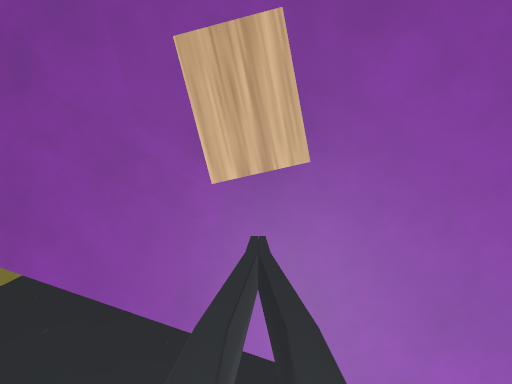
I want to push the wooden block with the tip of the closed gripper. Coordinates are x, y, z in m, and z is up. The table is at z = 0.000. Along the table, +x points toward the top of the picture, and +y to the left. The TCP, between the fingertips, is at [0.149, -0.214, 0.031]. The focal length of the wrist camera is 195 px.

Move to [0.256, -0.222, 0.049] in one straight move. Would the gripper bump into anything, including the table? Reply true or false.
true
